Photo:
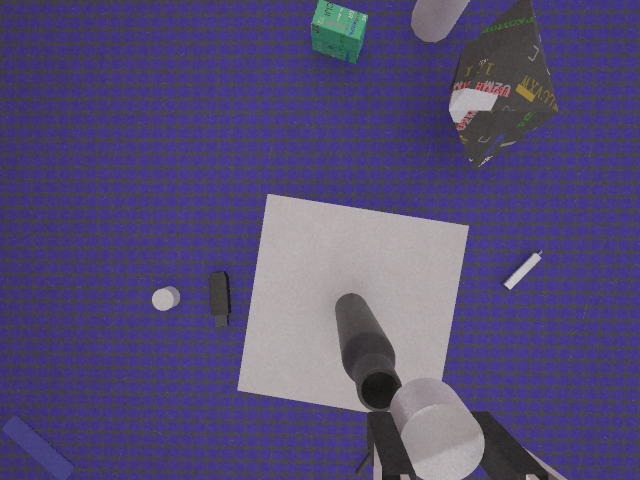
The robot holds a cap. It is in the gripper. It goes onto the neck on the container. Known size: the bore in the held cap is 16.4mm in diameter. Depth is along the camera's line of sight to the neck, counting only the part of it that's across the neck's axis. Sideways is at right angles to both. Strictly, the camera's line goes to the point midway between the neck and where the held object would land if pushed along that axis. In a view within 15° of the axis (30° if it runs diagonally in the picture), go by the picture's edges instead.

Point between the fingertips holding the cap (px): [427, 428]
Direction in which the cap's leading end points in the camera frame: [0.03, -0.06, 1.00]
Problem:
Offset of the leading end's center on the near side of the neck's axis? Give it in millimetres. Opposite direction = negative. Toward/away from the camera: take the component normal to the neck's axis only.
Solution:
-5.5
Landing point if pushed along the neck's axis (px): [414, 393]
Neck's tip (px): [379, 390]
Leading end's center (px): [425, 411]
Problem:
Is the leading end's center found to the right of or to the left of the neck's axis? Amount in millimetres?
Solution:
Right, 10.0 mm
